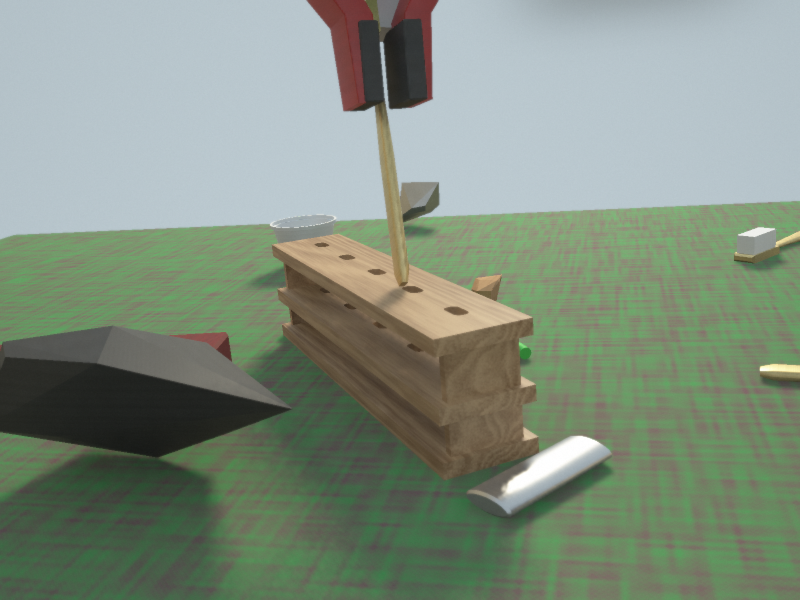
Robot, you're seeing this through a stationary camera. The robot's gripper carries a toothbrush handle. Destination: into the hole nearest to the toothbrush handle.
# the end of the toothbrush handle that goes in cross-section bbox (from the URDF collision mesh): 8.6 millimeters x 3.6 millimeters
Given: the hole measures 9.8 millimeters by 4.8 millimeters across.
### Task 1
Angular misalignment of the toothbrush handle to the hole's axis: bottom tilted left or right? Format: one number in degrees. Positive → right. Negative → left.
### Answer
2
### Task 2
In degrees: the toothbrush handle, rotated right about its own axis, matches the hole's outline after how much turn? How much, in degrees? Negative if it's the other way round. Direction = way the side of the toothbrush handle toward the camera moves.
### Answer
6
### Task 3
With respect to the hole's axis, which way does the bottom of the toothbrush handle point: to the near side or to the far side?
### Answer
near side
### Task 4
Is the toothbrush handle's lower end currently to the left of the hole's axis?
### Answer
yes
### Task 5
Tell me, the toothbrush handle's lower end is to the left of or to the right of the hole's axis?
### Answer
left
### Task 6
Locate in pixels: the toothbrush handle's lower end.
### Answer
(403,284)
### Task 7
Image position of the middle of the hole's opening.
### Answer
(412,289)
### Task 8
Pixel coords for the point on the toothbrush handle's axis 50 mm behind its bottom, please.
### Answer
(384,140)
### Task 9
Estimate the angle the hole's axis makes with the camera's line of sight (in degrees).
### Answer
75°
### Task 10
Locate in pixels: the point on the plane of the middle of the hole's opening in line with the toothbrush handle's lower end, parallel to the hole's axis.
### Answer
(403,288)
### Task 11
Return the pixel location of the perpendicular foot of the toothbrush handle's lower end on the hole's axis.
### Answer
(412,285)
